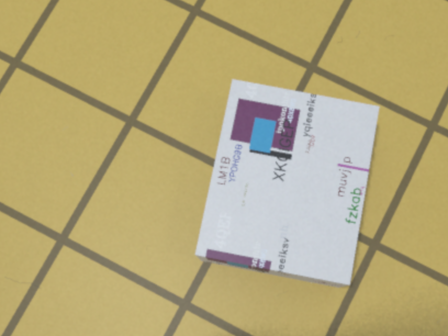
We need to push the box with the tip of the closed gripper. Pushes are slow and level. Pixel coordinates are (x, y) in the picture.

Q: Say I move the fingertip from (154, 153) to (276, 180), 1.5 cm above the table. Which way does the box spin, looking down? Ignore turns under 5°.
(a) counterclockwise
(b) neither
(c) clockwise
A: b
